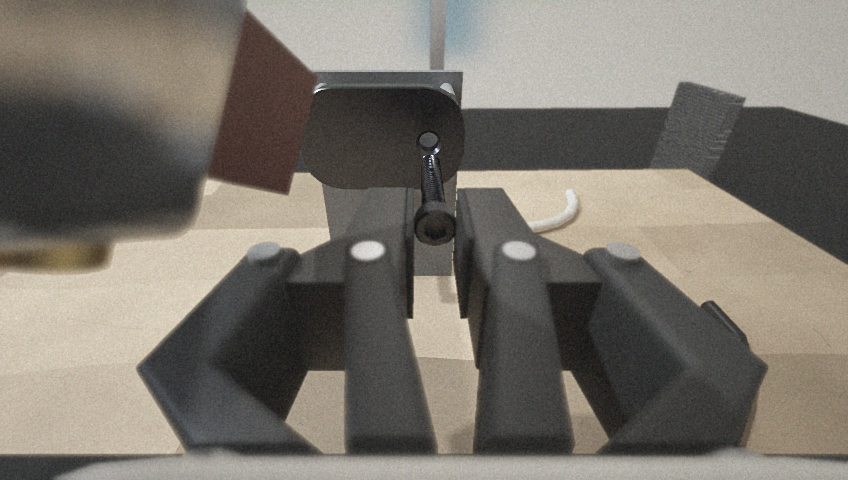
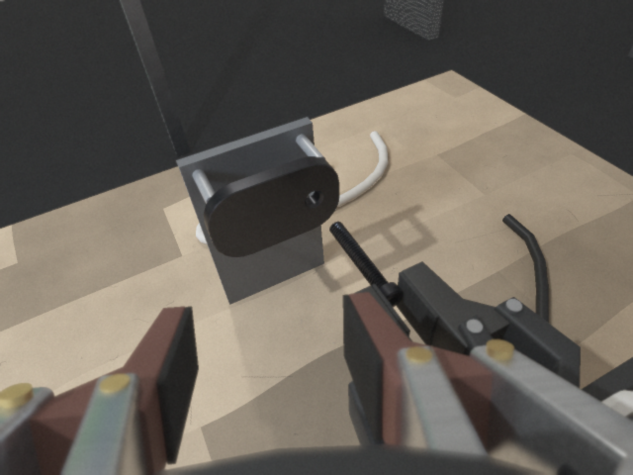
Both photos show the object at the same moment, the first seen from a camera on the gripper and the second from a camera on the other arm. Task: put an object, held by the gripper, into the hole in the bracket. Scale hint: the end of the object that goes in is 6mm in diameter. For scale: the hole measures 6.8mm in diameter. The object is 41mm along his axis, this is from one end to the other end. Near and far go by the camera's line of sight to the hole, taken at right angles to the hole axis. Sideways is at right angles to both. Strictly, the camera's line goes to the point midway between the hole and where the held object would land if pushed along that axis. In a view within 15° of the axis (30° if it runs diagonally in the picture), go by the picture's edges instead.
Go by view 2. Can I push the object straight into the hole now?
Yes. It's lined up and straight, so guide it straight in.
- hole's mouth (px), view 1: (428, 143)
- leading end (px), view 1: (430, 162)
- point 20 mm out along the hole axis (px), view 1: (430, 163)
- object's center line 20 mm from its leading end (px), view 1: (432, 189)
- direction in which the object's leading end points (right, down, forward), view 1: [0.00, -0.54, 0.84]
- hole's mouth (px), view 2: (314, 199)
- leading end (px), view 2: (335, 226)
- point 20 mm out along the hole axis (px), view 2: (336, 228)
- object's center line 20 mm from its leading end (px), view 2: (361, 260)
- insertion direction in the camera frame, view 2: [-0.45, -0.63, 0.63]
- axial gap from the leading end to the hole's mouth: 19 mm
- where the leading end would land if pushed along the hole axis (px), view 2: (314, 199)
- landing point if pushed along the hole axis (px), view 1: (429, 143)
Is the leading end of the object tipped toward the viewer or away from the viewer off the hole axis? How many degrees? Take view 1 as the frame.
0 degrees
